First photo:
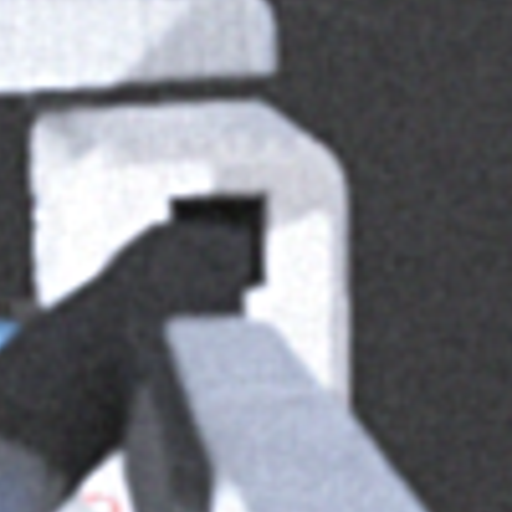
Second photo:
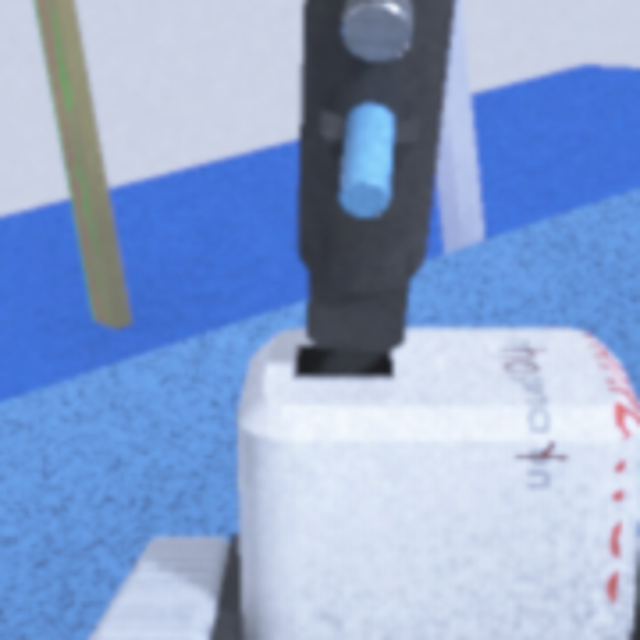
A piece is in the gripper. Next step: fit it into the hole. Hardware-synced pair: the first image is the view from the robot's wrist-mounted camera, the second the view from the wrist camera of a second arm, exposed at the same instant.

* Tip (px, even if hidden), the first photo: [209, 264]
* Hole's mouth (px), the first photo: [217, 242]
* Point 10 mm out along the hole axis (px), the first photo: [243, 272]
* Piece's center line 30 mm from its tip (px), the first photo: [55, 400]
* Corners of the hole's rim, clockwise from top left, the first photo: [166, 194], [267, 190], [269, 290], [168, 293]
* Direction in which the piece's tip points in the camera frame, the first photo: [0.45, -0.16, 0.88]
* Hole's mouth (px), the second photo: [344, 361]
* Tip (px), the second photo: [356, 325]
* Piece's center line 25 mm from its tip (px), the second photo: [377, 34]
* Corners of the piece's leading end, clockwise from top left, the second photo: [324, 299], [391, 304], [389, 353], [319, 347]
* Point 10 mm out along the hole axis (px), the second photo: [343, 230]
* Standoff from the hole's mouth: 3 mm
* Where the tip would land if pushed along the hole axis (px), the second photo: [356, 367]
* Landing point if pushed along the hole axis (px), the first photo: [202, 254]
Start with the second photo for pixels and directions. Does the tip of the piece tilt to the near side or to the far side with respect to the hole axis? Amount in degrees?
Far side, 27°
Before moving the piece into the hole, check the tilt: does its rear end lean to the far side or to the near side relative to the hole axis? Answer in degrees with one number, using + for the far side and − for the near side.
-27
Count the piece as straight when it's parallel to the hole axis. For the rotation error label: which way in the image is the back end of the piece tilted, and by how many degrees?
Right, 3°
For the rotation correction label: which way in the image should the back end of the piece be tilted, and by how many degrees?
Left, 3°
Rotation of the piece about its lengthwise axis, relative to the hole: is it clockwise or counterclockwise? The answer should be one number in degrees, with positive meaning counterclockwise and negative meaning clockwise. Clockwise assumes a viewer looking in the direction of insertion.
-2
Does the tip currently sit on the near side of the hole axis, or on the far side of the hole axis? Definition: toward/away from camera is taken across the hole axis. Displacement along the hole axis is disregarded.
Near side
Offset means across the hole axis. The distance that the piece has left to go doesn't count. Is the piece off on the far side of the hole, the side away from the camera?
No
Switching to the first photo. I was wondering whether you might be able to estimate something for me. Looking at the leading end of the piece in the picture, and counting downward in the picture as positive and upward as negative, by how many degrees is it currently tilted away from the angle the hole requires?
-4°
